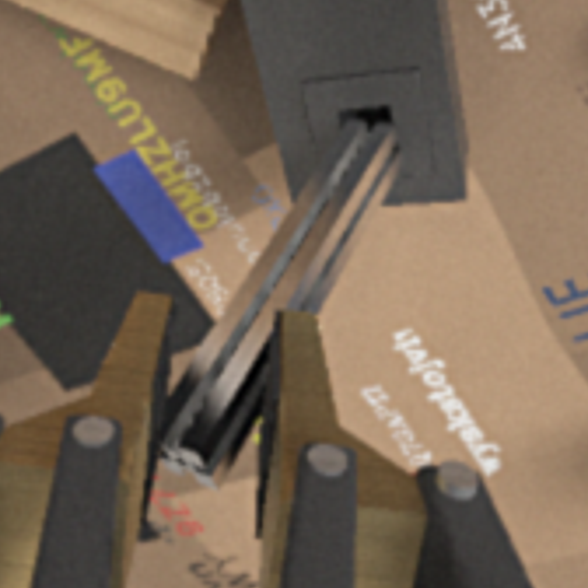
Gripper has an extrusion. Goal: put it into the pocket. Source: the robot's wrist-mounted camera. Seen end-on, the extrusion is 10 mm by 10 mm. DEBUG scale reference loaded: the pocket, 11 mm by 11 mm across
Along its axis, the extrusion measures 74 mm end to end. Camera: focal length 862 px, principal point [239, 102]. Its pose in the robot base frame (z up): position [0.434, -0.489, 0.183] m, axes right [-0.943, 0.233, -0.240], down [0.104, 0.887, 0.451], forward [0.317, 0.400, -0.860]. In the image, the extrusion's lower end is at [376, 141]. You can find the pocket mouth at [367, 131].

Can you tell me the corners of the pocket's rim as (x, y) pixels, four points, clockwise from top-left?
[336, 110], [390, 104], [398, 151], [346, 156]
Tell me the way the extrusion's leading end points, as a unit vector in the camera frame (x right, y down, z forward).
[0.49, -0.62, 0.61]
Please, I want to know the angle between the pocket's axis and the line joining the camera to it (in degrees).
29°
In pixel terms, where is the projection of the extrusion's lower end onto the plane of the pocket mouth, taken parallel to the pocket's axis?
[377, 134]
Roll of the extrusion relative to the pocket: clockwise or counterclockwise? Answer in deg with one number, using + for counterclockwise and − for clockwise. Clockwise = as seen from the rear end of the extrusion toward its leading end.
-1
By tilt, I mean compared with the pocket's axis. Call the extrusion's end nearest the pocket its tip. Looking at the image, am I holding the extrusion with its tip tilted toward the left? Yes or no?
No
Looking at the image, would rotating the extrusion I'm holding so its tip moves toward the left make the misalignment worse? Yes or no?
No
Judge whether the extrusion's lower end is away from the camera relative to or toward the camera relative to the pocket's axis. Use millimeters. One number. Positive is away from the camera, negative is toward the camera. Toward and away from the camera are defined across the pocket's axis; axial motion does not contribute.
0.2
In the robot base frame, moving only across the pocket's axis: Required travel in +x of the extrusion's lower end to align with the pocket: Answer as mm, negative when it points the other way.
1.9
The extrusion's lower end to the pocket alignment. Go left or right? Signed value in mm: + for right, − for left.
-2.1
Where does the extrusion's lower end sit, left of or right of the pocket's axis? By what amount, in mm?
Right, 2.1 mm
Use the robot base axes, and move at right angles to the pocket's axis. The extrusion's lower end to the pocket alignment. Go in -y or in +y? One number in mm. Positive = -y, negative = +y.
0.9
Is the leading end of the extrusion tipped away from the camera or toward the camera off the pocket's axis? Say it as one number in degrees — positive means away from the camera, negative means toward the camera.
-18
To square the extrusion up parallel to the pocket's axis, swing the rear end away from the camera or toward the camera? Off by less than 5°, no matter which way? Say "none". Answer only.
Toward
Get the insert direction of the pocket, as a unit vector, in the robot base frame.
[0.00, 0.00, -1.00]
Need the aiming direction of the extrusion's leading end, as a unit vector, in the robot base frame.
[-0.34, -0.20, -0.92]
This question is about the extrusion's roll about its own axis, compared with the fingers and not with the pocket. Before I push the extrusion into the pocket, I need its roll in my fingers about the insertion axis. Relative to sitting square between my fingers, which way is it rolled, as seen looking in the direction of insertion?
Counterclockwise
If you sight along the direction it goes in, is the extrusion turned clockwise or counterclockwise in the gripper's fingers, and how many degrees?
Counterclockwise, 24 degrees
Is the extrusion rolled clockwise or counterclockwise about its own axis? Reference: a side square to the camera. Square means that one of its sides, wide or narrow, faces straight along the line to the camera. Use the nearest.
Counterclockwise
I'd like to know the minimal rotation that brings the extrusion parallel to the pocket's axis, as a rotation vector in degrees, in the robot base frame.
[12, -20, 0]
